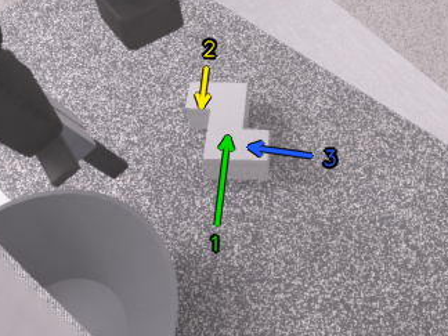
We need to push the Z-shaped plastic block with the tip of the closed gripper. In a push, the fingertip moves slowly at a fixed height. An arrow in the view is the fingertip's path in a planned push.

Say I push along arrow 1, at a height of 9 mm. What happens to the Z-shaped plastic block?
It slides along with almost no turn.
